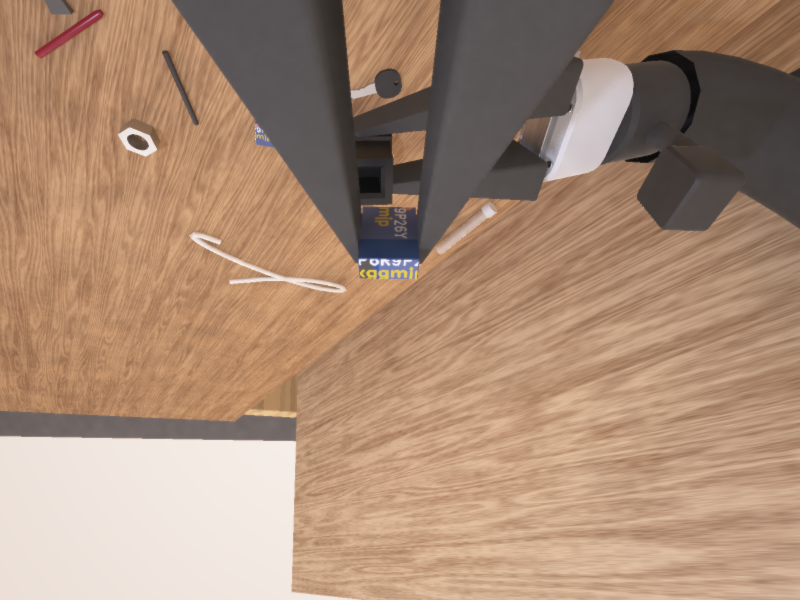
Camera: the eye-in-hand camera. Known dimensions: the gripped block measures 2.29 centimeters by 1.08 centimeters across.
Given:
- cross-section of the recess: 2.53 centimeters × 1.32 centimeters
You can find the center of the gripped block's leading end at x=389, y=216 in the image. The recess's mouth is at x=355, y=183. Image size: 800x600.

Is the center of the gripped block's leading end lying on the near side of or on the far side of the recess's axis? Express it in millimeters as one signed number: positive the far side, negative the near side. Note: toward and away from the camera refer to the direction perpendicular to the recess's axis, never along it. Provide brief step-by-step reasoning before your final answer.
Leading end at x=389, y=216, recess at x=355, y=183
Gap along the axis ≈ 27.7 mm
Pushed straight in, it lands at x=384, y=184
Its miss has a component of 4.1 px to the far side
Scale that way ≈ 1.86 px/mm
Offset = 4.1 / 1.86 = 2.2 mm
Answer: 2.2
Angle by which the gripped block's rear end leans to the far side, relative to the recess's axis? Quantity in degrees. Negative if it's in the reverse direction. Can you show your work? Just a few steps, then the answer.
If it were straight, the gripped block would be seen about 34° from end-on
It's seen about 35° from end-on
Its rear end leans 35 - 34 = 1° to the far side, so its leading end points to the near side
Answer: 1
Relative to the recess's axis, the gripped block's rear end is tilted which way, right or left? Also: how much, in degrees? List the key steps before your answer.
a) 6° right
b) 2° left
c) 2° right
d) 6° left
Leading end at x=389, y=216
30 mm back along its center line: x=388, y=262
If it were straight, that would be at x=396, y=261
The difference has a component of 7.7 px left
At about 2.57 px/mm, that's 7.7 / 2.57 = 3.0 mm
Its rear end leans asin(3.0 / 30) = 6° that way, so its leading end points right
Answer: d
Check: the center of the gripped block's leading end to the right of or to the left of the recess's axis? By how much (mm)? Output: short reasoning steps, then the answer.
Leading end at x=389, y=216, recess at x=355, y=183
Gap along the axis ≈ 27.7 mm
Pushed straight in, it lands at x=384, y=184
Its miss has a component of 28.4 px right
Scale that way ≈ 2.03 px/mm
Offset = 28.4 / 2.03 = 14.0 mm
Answer: 14.0 mm right
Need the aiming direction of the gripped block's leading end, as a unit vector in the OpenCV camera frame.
[-0.01, -0.75, 0.66]
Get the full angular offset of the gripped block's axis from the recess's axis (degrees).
6
